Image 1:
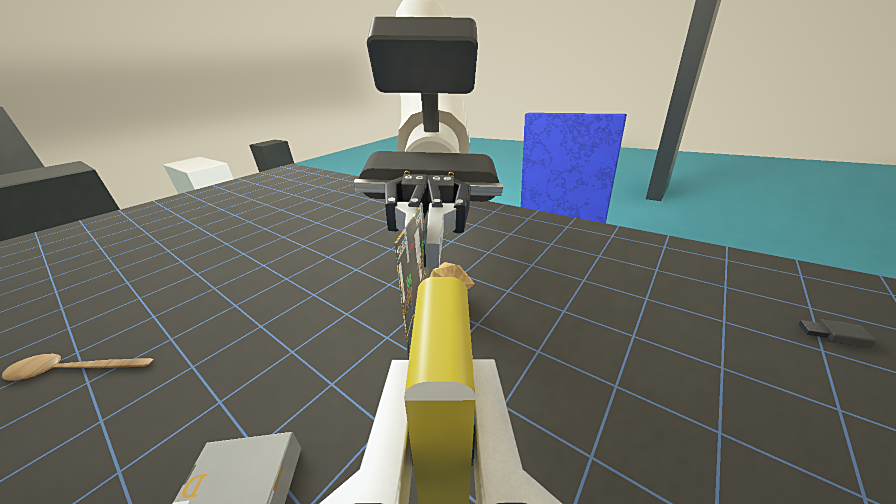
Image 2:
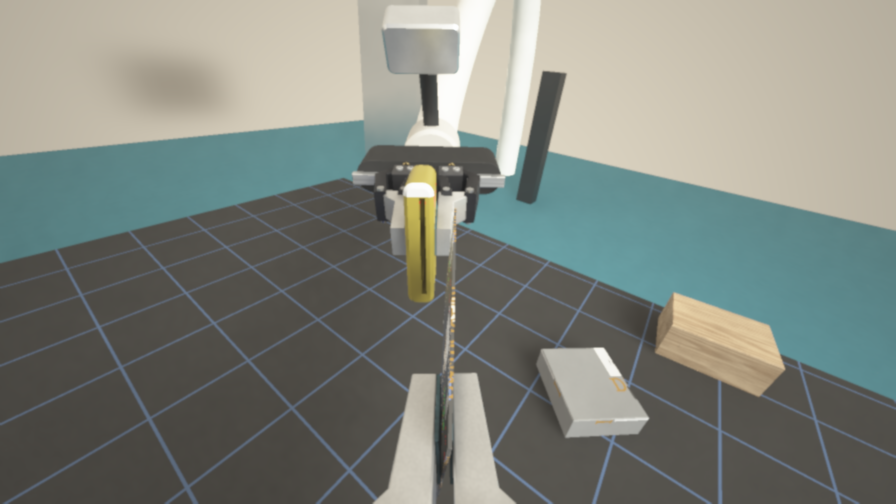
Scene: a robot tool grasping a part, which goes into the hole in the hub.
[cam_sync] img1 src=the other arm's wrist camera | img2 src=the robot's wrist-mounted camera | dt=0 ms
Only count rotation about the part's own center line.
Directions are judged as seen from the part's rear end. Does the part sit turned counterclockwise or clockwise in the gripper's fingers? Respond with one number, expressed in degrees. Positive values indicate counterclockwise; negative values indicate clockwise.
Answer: -5.2

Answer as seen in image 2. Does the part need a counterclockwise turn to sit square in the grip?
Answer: Yes

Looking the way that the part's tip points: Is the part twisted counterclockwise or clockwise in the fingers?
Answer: Clockwise
